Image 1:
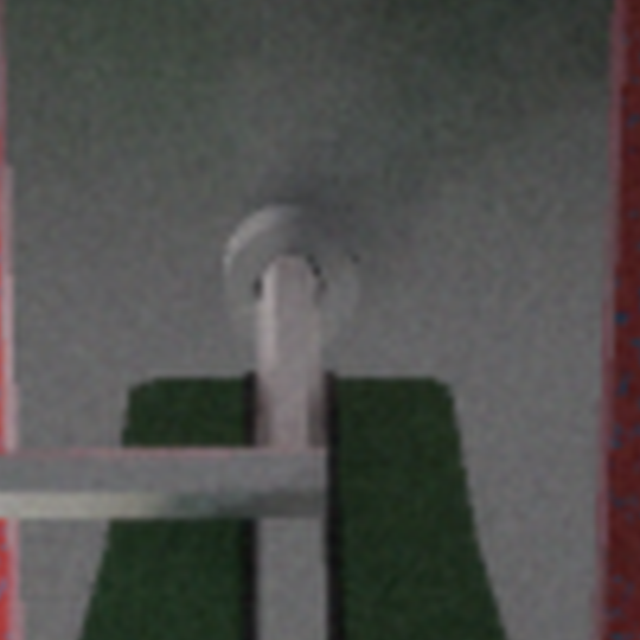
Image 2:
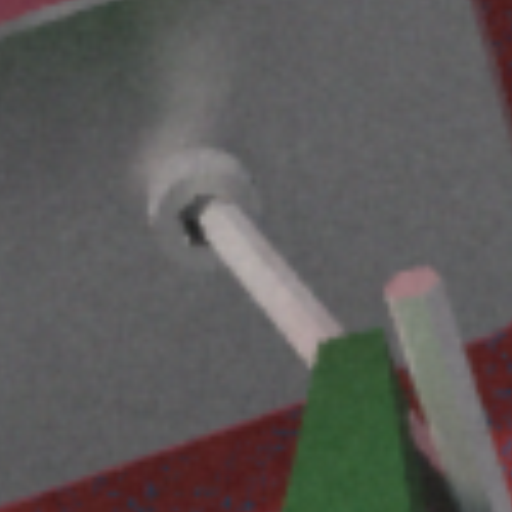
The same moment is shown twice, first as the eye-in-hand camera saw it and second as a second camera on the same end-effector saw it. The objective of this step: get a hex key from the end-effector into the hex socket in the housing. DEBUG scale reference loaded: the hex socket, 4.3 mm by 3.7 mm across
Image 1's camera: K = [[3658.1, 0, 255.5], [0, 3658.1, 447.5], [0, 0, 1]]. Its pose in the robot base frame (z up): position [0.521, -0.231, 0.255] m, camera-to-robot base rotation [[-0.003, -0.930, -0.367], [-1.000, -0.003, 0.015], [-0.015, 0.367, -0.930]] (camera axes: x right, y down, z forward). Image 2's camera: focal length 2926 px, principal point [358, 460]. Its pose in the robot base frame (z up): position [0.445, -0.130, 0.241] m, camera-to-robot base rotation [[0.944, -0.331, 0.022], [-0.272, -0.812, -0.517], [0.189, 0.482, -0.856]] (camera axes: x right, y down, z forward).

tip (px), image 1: [289, 278]
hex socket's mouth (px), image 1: [290, 288]
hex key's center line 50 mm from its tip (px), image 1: [290, 449]
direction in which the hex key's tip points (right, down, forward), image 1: [0.01, -0.21, 0.98]
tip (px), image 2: [218, 218]
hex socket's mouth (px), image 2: [208, 221]
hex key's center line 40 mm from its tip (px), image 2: [400, 438]
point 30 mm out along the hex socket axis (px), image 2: [272, 401]
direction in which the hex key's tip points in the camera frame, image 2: [-0.34, -0.43, 0.84]
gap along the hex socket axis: 0.04 cm
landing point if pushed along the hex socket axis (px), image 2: [218, 216]
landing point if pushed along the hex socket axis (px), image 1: [289, 277]
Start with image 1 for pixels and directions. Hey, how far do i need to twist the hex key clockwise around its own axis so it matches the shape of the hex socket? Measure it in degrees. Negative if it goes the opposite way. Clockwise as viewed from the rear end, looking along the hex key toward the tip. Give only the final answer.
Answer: 1
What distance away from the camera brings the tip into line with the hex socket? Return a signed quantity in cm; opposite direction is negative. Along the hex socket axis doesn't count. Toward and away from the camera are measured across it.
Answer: 0.08
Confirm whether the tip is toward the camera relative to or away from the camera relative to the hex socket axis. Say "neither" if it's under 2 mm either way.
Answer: neither
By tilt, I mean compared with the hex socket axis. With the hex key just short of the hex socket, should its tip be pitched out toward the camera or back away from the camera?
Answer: Out toward the camera
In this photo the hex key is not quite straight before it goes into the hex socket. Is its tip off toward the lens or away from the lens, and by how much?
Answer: Away from the lens, 9°
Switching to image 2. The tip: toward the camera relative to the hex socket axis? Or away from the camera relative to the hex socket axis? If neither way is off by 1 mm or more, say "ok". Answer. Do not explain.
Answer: ok
